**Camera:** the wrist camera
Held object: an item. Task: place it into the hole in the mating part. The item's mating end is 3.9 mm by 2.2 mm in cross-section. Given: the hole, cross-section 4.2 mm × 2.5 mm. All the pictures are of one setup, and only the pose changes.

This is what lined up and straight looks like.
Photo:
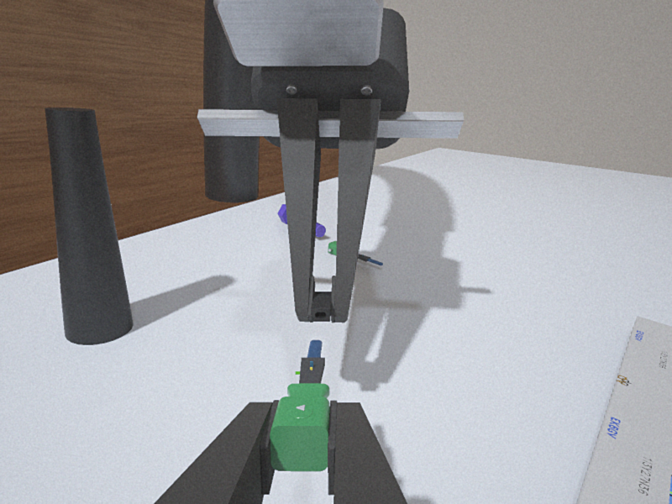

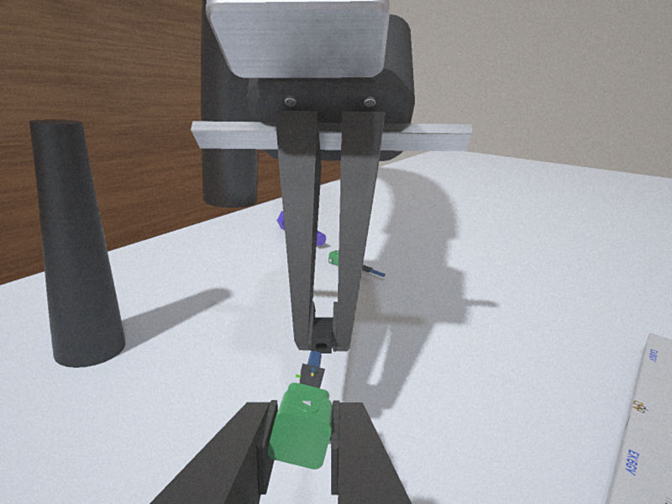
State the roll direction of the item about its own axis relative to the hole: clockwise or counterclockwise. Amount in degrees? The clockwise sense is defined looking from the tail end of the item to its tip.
clockwise, 14°
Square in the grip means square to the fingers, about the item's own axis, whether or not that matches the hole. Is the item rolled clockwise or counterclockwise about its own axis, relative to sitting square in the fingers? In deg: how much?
clockwise, 14°
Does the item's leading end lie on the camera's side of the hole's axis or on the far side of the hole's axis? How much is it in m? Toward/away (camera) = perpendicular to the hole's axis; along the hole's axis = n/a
camera's side, 0.0033 m
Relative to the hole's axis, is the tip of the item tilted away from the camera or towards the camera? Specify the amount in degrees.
away, 6°
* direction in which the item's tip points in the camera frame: [0.01, -0.08, 1.00]

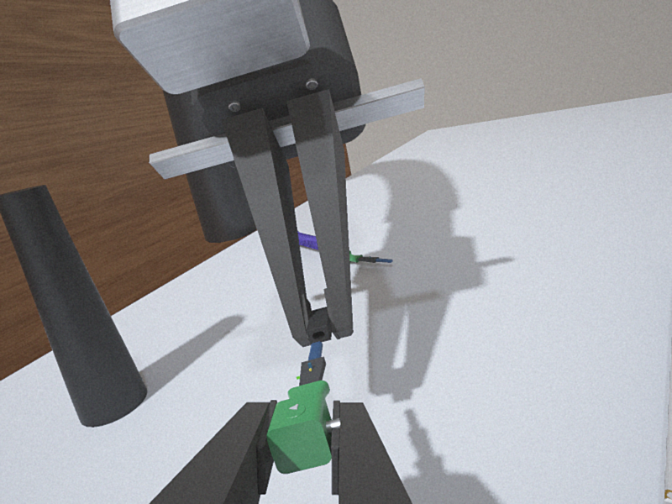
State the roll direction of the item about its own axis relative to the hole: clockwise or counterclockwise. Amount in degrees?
0°
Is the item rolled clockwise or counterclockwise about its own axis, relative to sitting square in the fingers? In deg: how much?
counterclockwise, 16°
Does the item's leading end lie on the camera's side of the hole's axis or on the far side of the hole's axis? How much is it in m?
0.0000 m
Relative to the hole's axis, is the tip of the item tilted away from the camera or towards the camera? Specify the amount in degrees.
0°
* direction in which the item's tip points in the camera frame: [0.02, -0.16, 0.99]

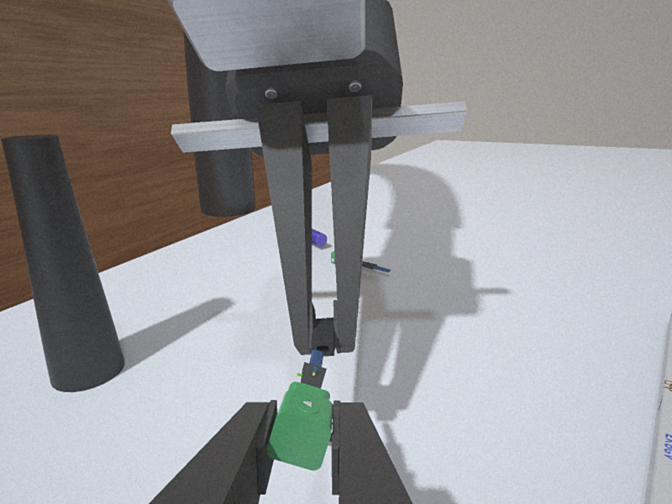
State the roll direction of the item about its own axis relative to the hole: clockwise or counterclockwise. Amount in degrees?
clockwise, 21°
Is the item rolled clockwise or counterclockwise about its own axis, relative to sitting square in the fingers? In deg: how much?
clockwise, 16°
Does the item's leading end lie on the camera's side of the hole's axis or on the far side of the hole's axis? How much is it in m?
0.0000 m
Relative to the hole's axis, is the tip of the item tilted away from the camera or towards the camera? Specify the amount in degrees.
away, 5°
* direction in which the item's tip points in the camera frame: [0.03, -0.09, 1.00]

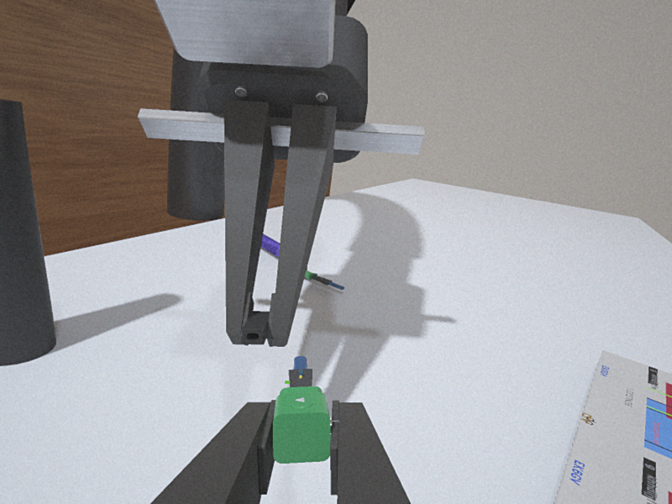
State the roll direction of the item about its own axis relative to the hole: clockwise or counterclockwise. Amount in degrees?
counterclockwise, 3°
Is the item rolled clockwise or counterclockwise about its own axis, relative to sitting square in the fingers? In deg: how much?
0°
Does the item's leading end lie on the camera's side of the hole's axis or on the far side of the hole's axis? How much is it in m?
far side, 0.0004 m
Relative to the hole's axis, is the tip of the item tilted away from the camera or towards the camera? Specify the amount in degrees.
away, 5°
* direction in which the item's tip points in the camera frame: [-0.09, -0.04, 1.00]

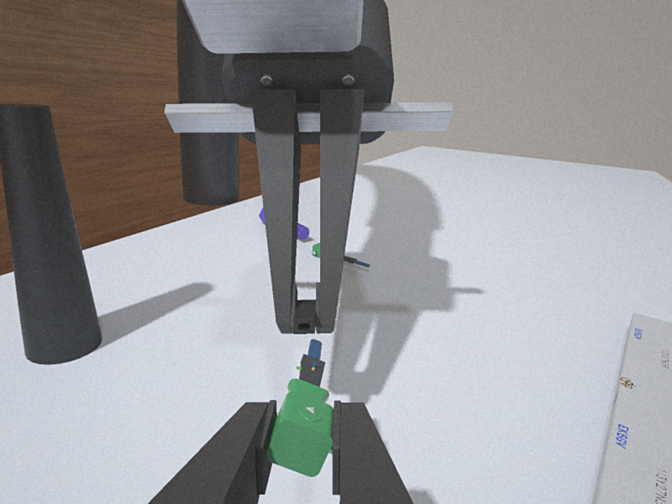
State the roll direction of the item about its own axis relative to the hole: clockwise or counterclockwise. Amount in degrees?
clockwise, 24°
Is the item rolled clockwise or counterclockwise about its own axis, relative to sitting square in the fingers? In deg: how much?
clockwise, 22°
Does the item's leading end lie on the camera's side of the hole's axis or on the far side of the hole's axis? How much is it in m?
far side, 0.0009 m
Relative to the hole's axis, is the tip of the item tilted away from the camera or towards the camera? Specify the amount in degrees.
0°
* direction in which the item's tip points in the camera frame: [0.02, -0.18, 0.98]

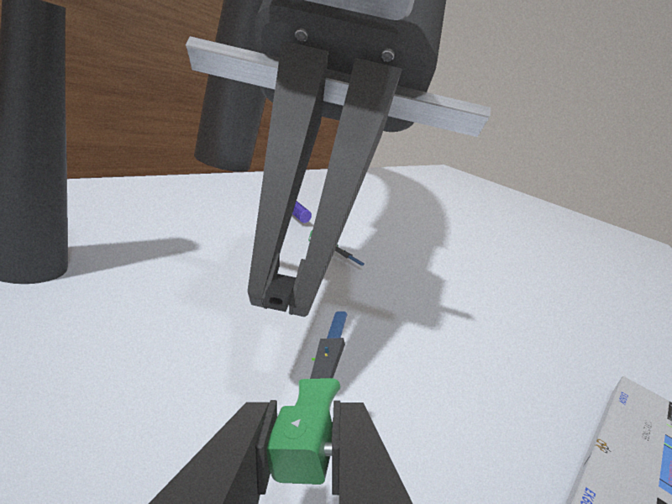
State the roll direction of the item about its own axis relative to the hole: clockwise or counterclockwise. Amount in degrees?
counterclockwise, 21°
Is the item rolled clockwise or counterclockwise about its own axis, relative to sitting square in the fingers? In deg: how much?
counterclockwise, 11°
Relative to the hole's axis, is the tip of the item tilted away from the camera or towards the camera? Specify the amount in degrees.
towards, 18°
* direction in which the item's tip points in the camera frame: [0.18, -0.44, 0.88]
